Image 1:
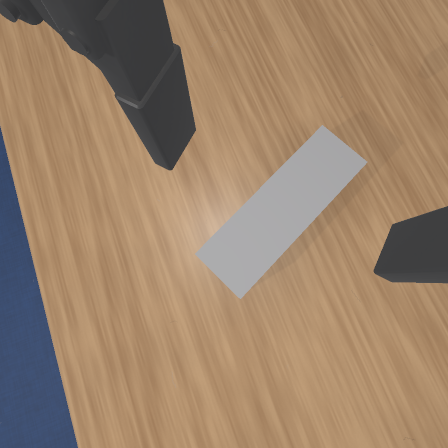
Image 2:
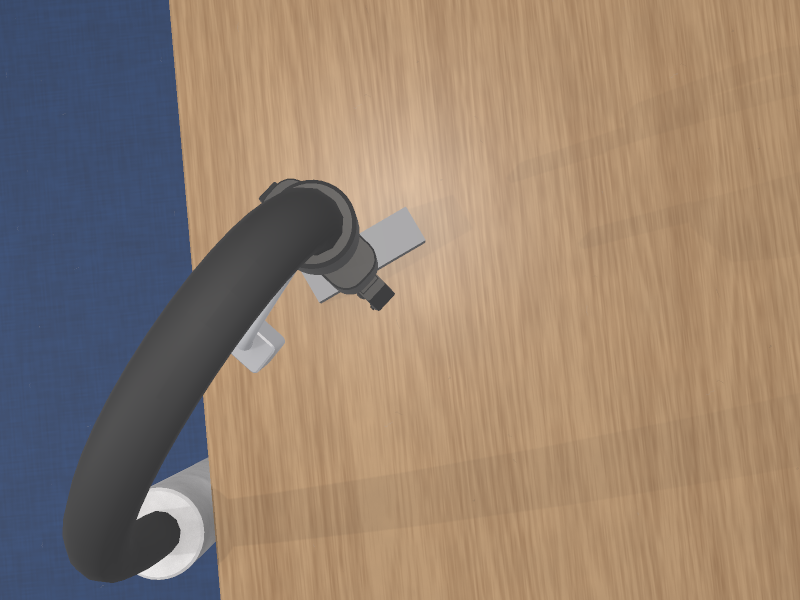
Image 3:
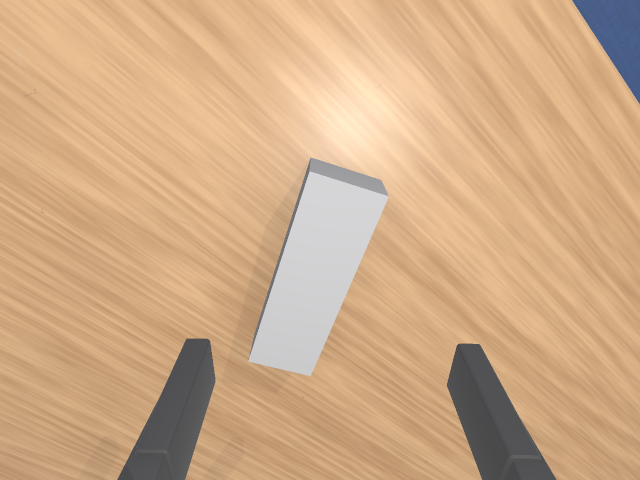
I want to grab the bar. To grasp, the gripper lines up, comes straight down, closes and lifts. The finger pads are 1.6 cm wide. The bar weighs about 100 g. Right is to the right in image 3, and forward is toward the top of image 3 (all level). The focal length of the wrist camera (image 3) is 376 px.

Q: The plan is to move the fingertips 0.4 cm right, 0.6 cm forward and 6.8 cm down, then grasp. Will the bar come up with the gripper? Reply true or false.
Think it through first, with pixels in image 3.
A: Open fingertips: (255, 245) and (417, 249)
Their height above the table: 3.3 cm
Way in: clear.
Between the pads: nothing. They close 0.8 cm short of it.
Answer: false
